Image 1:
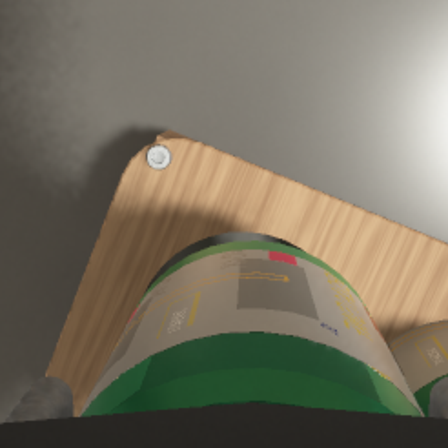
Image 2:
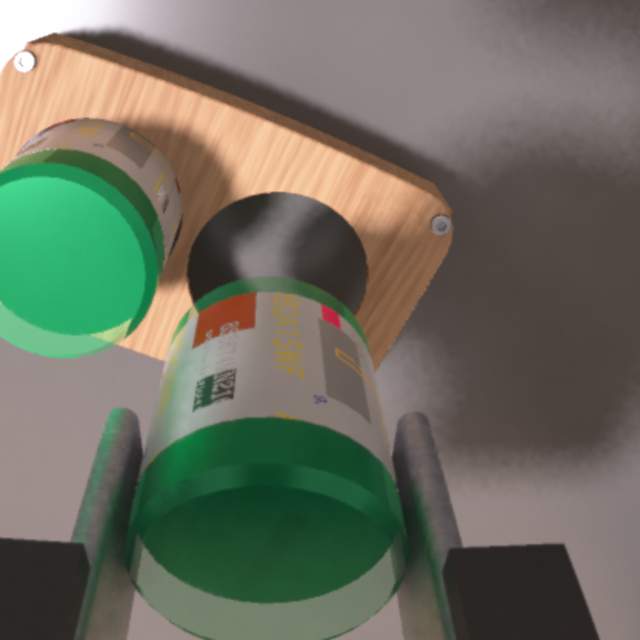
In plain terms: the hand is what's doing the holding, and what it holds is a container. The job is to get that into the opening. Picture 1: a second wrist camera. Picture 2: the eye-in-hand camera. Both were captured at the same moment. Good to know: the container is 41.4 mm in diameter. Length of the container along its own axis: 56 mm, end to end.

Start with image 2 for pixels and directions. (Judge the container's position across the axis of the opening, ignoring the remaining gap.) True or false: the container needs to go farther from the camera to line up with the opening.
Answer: False
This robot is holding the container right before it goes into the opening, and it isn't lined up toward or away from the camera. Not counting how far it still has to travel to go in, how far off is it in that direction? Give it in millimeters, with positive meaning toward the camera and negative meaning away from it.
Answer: -5.5 mm
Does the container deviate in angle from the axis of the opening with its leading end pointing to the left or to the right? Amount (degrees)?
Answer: 0°
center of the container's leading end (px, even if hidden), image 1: (251,362)
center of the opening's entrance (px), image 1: (242,337)
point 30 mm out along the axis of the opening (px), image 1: (240,400)
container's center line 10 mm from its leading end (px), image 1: (251,388)
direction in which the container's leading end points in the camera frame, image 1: [0.00, -0.16, 0.99]
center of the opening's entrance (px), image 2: (277,278)
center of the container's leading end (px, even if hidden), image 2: (268,363)
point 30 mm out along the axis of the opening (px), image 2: (277,345)
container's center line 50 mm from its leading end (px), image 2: (266,549)
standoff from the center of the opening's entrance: 28.1 mm
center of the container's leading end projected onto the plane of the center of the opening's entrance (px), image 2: (269,299)
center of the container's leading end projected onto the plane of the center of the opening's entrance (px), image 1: (251,310)
